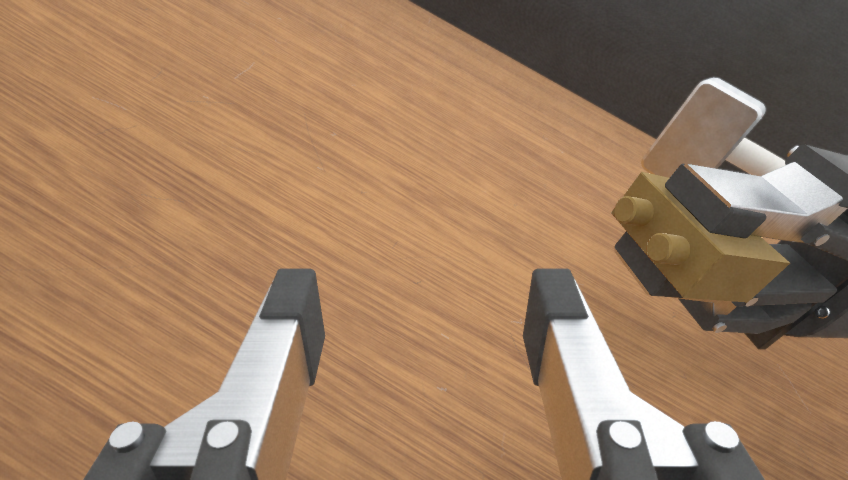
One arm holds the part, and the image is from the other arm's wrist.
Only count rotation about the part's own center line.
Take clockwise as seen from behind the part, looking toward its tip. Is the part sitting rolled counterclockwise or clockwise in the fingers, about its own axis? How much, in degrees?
Clockwise, 1°
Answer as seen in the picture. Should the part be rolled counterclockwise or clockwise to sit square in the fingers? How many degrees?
Clockwise, 1°
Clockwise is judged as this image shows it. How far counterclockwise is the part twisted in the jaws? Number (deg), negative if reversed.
1
